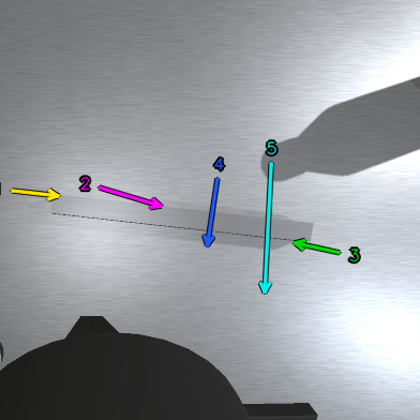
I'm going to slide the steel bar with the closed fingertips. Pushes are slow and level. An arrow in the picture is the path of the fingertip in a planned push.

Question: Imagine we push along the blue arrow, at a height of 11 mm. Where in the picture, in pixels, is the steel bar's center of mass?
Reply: (179, 218)

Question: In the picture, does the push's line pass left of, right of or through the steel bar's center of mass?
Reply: Right of it

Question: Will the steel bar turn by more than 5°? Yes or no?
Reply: Yes
